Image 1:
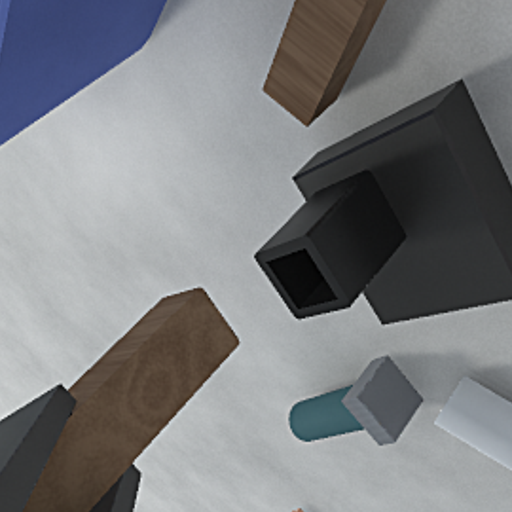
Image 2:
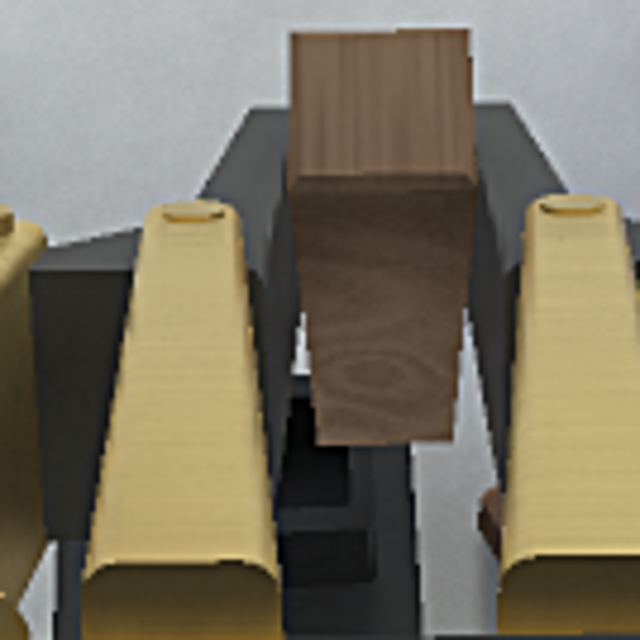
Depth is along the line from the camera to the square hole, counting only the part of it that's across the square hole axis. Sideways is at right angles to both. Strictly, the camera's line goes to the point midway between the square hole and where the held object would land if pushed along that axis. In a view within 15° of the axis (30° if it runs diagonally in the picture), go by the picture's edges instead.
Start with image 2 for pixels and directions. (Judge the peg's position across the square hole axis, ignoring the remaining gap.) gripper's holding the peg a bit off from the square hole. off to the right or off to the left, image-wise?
to the right

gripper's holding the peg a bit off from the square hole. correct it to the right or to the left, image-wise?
to the left

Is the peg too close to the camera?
Yes.
